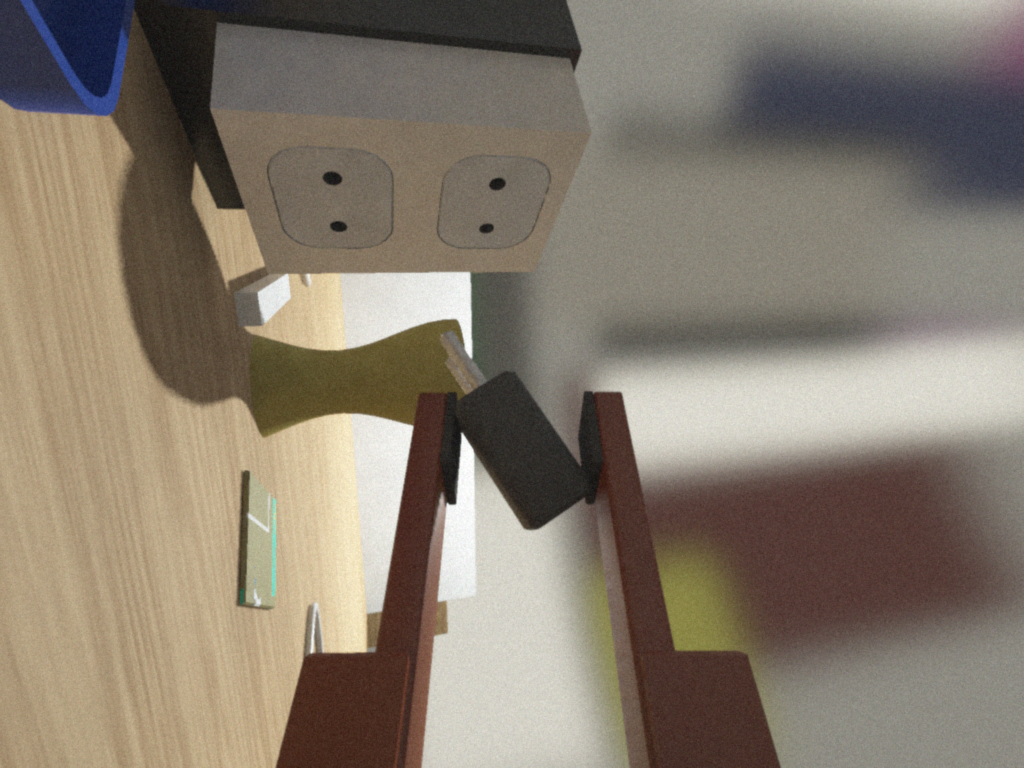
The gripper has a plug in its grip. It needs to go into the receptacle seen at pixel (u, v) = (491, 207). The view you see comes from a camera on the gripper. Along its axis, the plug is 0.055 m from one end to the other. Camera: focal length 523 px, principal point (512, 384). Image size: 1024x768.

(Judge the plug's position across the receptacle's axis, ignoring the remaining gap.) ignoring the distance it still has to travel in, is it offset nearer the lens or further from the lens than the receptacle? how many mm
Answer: further from the lens, 7 mm
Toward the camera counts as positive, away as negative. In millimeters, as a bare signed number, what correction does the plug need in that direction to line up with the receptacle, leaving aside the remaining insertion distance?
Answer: 7
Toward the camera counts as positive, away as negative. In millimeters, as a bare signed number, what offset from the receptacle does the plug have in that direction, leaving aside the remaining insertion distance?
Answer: -7
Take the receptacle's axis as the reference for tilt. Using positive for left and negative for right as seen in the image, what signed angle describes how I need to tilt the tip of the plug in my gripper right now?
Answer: -24°
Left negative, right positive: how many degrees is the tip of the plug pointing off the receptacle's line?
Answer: -24°
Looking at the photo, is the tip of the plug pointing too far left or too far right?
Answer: It's pointing too far left.
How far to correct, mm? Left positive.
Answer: -19 mm
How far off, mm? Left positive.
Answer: 19 mm
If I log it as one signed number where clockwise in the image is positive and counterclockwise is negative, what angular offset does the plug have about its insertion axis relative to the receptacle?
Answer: -12°
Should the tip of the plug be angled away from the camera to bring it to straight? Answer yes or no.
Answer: yes
